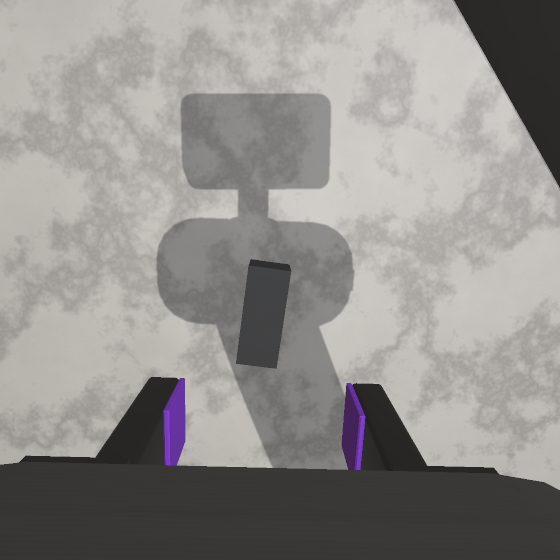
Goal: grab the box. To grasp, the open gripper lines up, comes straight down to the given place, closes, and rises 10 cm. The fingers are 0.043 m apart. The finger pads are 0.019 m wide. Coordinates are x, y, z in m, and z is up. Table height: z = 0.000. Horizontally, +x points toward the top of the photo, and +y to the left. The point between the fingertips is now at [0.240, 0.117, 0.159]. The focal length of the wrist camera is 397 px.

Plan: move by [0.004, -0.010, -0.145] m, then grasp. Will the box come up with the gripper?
No.
